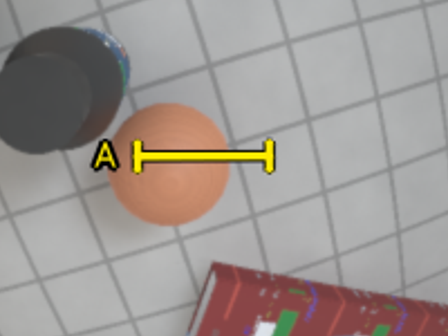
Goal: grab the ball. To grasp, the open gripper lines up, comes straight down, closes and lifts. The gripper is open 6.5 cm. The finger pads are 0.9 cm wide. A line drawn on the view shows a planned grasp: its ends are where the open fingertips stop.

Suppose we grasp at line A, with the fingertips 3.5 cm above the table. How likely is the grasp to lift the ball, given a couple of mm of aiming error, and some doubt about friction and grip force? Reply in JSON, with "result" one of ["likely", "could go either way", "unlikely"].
{"result": "unlikely"}
